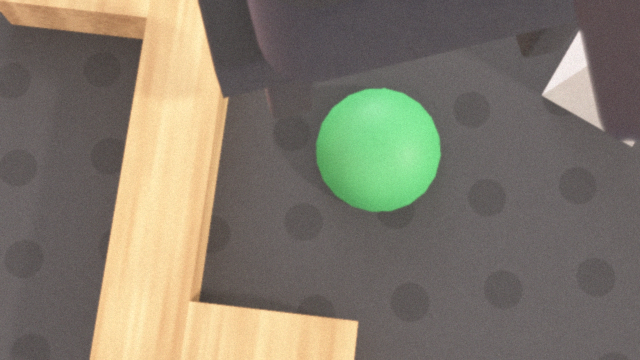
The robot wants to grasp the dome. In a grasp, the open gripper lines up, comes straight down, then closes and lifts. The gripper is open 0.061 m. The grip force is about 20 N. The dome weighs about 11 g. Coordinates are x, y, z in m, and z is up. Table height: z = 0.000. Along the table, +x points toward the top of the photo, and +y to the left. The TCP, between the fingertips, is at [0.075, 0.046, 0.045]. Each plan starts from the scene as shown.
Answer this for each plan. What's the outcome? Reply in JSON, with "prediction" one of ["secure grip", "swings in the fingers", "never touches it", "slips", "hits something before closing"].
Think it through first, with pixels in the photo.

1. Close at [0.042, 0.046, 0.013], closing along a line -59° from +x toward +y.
Open fingertips: [318, 233] and [482, 134]
Their height above the table: 0.013 m
Way in: clear.
The fingers overlap it by 0.007 m from their tips.
They meet a corner or a slope.
That's too steep for friction to hold.
Answer: {"prediction": "slips"}

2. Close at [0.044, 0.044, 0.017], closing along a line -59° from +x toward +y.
Open fingertips: [322, 224] and [488, 124]
Their height above the table: 0.017 m
Way in: clear.
The fingers overlap it by 0.003 m from their tips.
They meet a corner or a slope.
That's too steep for friction to hold.
Answer: {"prediction": "slips"}
